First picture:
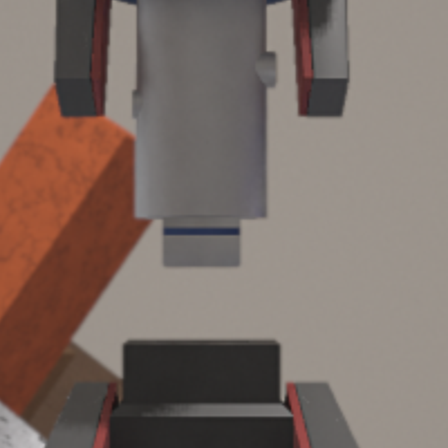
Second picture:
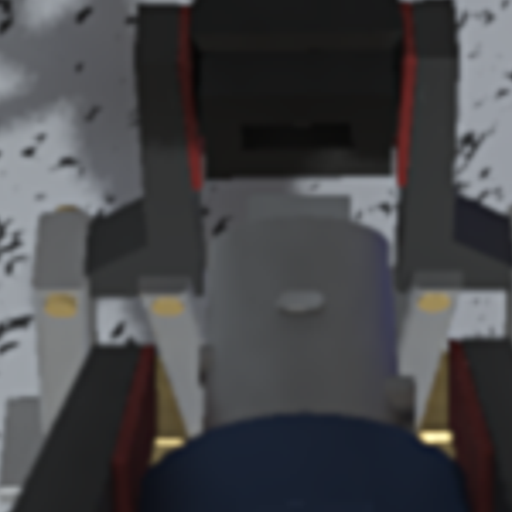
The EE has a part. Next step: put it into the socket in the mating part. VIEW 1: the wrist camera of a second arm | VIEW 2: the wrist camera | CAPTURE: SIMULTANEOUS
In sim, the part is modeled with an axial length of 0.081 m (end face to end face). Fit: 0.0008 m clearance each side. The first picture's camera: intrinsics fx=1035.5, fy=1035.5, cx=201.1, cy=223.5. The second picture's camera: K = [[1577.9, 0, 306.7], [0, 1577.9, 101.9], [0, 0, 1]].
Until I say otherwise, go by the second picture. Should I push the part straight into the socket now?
Yes. It's lined up and straight, so slide it straight in.
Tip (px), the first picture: [201, 267]
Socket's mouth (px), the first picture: [201, 341]
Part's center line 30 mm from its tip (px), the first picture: [201, 60]
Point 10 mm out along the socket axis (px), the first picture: [201, 272]
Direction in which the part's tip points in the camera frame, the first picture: [0.00, 1.00, -0.06]
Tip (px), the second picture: [299, 201]
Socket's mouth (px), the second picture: [298, 137]
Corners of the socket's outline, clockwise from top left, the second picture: [241, 126], [354, 124], [354, 149], [242, 150]
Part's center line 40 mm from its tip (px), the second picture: [304, 504]
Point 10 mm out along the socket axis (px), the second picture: [299, 196]
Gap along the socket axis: 11 mm
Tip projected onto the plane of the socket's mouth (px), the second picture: [298, 137]
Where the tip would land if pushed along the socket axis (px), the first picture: [201, 341]
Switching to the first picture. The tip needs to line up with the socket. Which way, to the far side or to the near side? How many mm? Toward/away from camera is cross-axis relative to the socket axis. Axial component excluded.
0 mm
